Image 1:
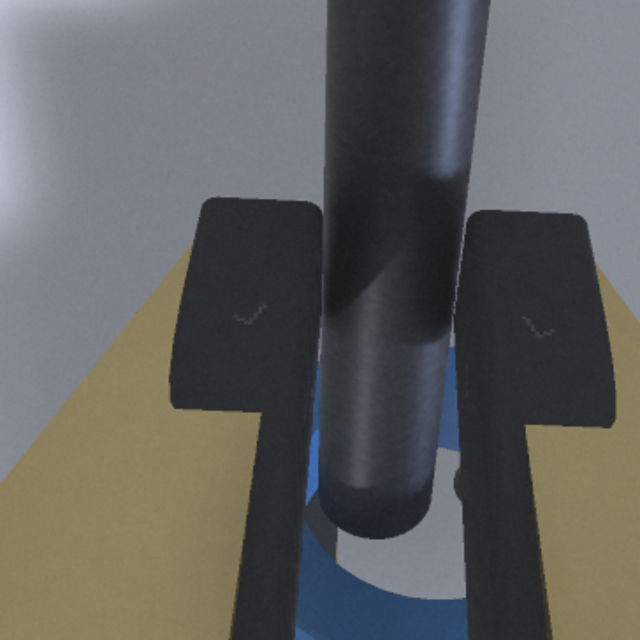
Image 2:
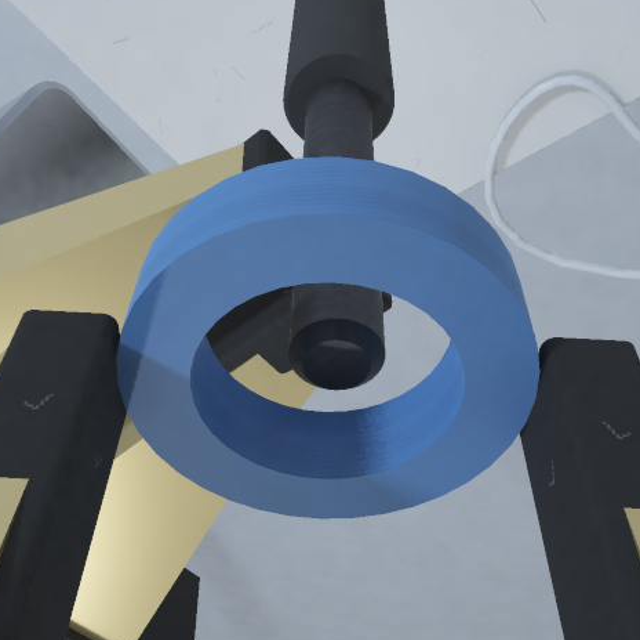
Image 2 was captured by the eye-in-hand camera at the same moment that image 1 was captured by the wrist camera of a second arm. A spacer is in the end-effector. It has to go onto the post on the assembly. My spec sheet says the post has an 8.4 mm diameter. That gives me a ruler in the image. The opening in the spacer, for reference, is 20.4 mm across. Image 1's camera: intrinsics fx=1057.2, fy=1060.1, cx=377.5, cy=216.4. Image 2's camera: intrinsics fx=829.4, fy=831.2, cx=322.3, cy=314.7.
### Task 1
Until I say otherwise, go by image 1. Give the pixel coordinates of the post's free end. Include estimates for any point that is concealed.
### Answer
(374, 502)

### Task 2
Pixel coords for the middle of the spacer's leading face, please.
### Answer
(430, 481)

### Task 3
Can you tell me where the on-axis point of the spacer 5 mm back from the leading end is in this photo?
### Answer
(425, 522)

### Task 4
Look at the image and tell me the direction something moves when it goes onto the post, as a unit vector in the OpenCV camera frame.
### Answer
[0.05, -0.80, -0.60]

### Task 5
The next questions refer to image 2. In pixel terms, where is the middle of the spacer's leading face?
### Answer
(328, 325)

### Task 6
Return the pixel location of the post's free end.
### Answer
(336, 365)

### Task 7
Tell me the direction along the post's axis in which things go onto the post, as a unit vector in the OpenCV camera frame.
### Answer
[0.02, -0.64, 0.77]

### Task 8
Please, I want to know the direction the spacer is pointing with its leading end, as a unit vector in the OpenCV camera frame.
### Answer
[0.02, -0.64, 0.77]

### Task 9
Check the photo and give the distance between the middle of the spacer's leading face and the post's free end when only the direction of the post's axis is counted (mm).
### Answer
0.3

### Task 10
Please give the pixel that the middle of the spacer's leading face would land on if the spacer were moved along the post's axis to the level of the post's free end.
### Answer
(328, 322)

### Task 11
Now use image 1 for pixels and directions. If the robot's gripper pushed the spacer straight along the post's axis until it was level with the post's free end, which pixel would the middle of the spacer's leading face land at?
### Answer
(430, 478)

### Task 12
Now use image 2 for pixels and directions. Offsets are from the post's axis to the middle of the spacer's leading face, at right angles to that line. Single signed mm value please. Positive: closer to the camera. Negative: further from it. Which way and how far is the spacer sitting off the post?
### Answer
4.9
